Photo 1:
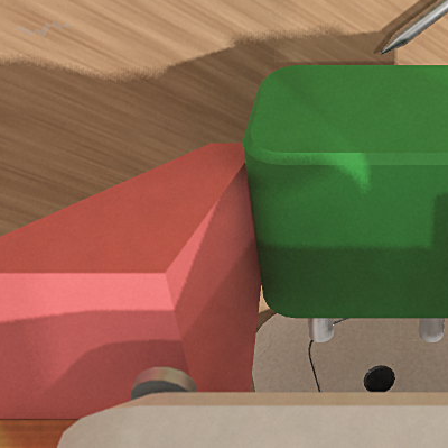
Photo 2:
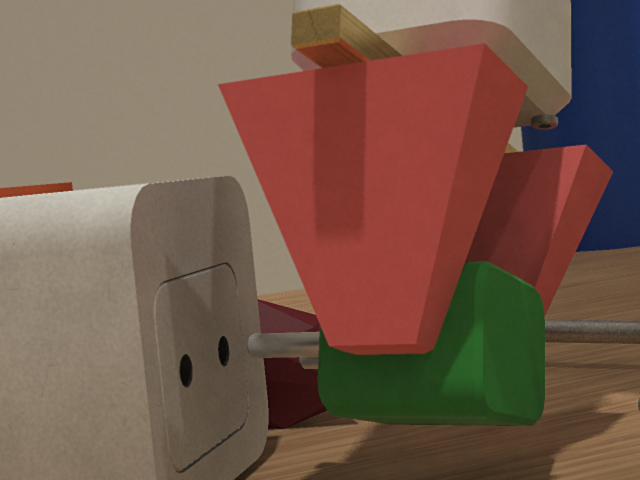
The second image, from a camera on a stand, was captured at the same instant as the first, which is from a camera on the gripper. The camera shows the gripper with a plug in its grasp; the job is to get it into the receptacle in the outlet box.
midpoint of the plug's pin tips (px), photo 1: [376, 334]
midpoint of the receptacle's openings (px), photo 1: [427, 359]
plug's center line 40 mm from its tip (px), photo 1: [376, 142]
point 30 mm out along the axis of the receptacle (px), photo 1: [397, 247]
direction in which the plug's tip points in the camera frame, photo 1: [0.00, 0.83, 0.56]
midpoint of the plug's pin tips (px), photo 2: [278, 352]
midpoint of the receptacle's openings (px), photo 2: [205, 360]
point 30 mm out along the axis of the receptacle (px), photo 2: [364, 352]
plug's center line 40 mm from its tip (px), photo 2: [481, 347]
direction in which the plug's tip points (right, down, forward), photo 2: [-0.88, 0.06, 0.47]
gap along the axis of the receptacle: 11.7 mm
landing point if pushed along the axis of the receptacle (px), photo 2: [220, 355]
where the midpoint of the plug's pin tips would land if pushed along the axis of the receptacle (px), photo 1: [389, 373]
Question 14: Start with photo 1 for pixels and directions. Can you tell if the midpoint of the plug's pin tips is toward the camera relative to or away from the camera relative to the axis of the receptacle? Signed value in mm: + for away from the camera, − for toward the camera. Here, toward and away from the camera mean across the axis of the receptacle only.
-0.4
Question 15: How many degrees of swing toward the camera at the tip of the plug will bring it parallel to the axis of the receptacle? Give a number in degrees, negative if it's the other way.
-1
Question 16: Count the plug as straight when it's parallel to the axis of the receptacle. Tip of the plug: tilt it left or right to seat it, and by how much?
Right by 12°
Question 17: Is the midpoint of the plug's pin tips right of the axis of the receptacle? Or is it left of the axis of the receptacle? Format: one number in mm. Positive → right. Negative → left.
-7.5
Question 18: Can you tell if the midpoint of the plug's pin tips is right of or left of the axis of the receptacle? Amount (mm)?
left, 7.5 mm
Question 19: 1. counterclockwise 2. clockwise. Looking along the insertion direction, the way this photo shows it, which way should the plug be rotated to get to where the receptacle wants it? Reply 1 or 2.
1
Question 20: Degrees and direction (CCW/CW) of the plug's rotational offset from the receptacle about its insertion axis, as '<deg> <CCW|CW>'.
18 CW
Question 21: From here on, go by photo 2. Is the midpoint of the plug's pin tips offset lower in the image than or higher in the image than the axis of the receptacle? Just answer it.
higher
